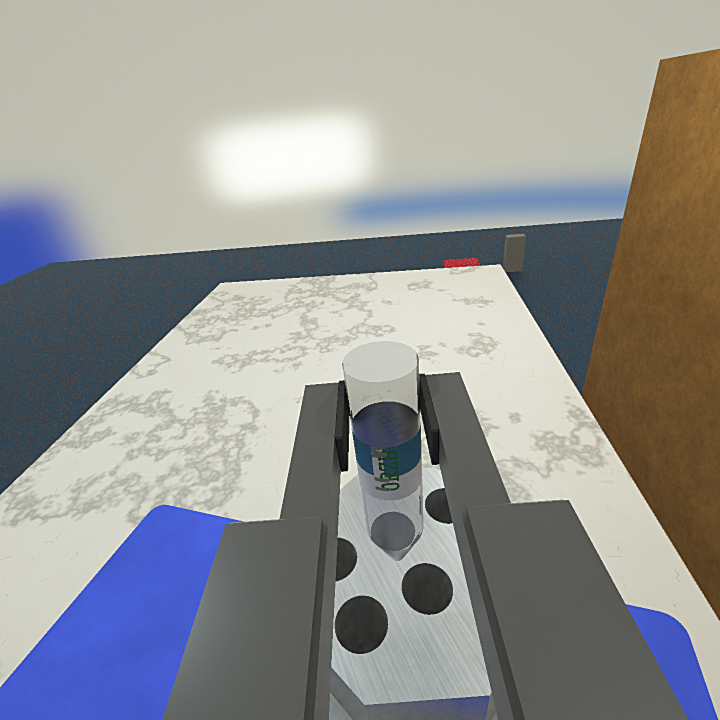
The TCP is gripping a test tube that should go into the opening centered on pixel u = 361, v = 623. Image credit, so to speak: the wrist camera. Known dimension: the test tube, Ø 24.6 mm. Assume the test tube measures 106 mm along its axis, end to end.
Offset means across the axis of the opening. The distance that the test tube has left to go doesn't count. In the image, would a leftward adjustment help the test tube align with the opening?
Yes
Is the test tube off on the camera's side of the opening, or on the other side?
the other side
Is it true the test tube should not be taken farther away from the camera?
Yes
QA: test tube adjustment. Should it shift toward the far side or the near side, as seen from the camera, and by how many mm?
Near side, 11 mm
